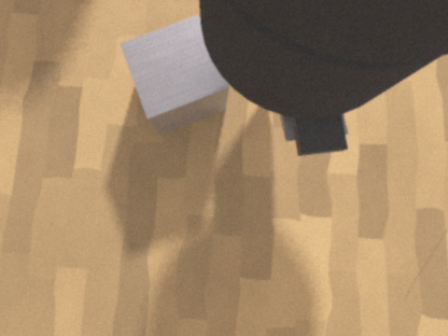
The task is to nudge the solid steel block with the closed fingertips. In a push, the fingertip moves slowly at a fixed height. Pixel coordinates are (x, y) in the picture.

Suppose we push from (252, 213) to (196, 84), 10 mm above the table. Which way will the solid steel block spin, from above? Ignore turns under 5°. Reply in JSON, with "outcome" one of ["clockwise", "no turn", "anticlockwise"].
{"outcome": "anticlockwise"}
